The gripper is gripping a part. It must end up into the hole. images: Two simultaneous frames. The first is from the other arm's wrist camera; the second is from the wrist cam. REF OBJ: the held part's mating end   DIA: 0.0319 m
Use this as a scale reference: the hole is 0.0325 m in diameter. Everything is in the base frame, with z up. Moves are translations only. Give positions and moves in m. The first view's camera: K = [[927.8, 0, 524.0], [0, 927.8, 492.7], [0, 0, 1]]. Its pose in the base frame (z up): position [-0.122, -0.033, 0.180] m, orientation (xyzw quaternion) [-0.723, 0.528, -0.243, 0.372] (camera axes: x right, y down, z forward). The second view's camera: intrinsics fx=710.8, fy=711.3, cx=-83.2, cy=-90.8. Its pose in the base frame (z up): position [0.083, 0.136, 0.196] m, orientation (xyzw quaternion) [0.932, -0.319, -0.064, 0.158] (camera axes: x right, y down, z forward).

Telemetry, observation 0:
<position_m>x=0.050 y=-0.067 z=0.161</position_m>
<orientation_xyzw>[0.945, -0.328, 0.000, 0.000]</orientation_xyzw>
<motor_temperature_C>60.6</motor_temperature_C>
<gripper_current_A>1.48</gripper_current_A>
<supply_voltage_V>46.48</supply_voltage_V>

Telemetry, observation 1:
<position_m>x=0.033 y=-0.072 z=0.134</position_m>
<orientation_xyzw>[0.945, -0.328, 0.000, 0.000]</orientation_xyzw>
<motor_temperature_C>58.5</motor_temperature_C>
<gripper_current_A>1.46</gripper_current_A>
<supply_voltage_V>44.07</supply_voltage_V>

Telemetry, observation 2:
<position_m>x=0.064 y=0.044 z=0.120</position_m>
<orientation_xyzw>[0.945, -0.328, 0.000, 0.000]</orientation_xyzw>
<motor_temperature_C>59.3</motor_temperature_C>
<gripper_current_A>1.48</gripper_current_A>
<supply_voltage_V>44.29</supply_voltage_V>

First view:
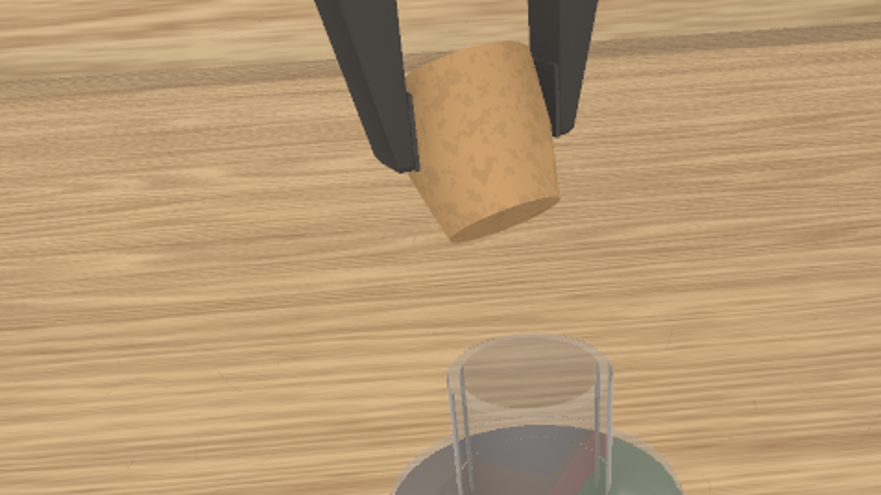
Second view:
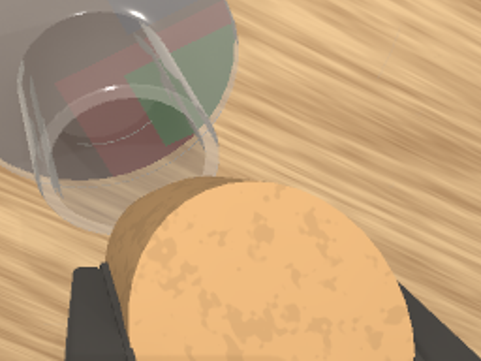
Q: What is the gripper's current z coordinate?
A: 0.120

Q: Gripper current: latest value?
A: 1.48 A

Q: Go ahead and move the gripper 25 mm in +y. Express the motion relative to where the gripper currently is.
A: x=0.000 y=0.025 z=0.000
